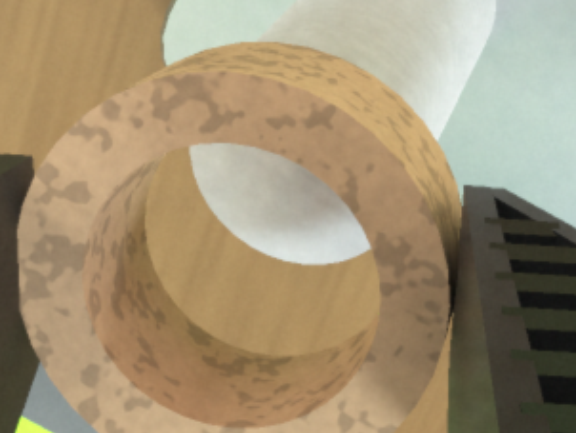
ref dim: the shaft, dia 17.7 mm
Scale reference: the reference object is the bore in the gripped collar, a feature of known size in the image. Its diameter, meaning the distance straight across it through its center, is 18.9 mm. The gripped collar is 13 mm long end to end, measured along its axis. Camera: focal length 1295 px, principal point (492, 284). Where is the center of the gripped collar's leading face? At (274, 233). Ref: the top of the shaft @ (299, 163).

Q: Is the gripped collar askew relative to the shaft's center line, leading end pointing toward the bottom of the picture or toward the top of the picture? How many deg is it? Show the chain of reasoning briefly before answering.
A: Leading end at (274, 233)
10 mm back along its center line: (240, 278)
If it were straight, that would be at (230, 300)
The difference has a component of 21.9 px toward the top of the picture
At about 13.66 px/mm, that's 21.9 / 13.66 = 1.6 mm
Its rear end leans asin(1.6 / 10) = 9° that way, so its leading end points toward the bottom of the picture
Answer: 9° down

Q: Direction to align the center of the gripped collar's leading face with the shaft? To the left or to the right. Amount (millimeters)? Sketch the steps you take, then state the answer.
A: Leading end at (274, 233), shaft at (299, 163)
Gap along the axis ≈ 9.2 mm
Pushed straight on, it lands at (309, 182)
Its miss has a component of 8.1 px to the right
Scale that way ≈ 12.5 px/mm
Offset = 8.1 / 12.5 = 0.6 mm
Answer: 0.6 mm left

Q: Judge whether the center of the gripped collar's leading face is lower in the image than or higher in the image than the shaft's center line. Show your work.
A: Leading end at (274, 233), shaft at (299, 163)
Gap along the axis ≈ 9.2 mm
Pushed straight on, it lands at (309, 182)
Its miss has a component of 19.5 px toward the bottom of the picture
Scale that way ≈ 11.89 px/mm
Offset = 19.5 / 11.89 = 1.6 mm
Answer: lower
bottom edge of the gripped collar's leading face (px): (282, 409)
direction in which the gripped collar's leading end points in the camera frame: [0.06, -0.32, 0.94]
